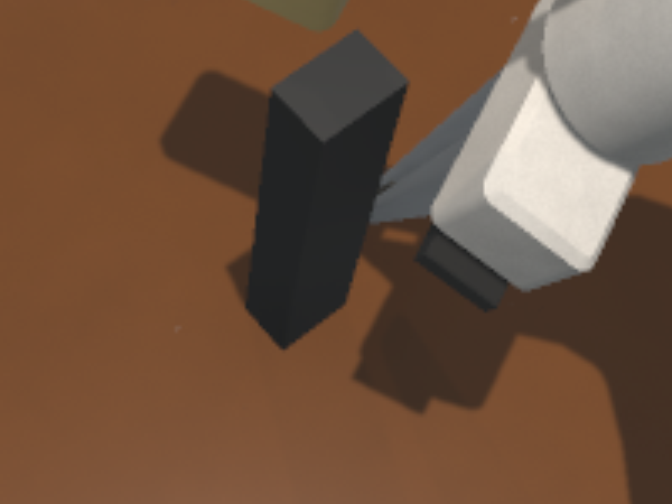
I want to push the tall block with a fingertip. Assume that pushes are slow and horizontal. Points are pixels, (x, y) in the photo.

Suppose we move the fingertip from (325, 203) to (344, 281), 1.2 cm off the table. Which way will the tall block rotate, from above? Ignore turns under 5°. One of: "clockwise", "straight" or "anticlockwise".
clockwise
